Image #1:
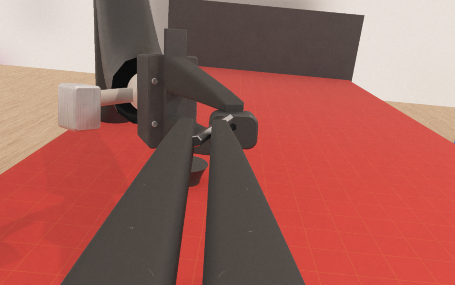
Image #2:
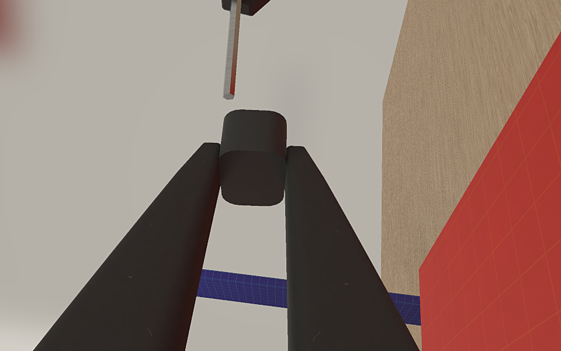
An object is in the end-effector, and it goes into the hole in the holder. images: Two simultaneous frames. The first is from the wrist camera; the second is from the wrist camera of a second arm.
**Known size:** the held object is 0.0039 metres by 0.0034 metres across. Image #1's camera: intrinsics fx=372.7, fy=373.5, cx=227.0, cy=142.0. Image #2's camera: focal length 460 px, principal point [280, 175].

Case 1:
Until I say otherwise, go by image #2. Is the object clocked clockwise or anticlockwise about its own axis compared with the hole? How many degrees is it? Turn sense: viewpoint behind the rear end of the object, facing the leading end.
15° clockwise

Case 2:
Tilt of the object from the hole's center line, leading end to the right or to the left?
right

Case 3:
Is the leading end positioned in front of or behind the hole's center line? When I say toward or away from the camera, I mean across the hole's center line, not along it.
in front

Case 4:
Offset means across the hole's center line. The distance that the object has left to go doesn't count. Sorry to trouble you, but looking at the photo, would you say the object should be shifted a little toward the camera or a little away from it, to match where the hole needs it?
away

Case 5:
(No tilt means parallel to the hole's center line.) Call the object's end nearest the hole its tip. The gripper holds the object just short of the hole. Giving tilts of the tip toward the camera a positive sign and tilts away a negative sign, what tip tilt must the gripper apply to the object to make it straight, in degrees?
+13°

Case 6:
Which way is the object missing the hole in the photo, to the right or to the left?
It's missing it to the left.

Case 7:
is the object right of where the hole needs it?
no
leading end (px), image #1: [229, 118]
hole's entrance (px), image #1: [232, 127]
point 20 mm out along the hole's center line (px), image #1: [234, 134]
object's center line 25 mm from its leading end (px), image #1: [217, 126]
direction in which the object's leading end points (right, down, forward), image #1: [0.19, -0.19, 0.96]
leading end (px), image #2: [228, 97]
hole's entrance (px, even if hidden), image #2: [247, 136]
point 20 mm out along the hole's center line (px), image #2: [250, 90]
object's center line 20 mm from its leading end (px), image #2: [232, 46]
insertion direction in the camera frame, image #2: [-0.02, 0.79, -0.61]
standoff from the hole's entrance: 14.1 mm
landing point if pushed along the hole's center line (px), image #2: [224, 130]
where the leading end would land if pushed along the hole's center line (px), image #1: [228, 113]
